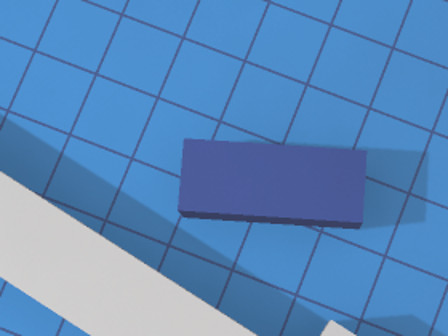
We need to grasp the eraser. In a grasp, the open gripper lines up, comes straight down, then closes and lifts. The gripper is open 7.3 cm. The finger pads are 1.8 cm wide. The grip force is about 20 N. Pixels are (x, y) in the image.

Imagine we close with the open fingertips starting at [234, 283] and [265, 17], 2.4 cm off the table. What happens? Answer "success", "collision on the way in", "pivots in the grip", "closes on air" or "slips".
closes on air
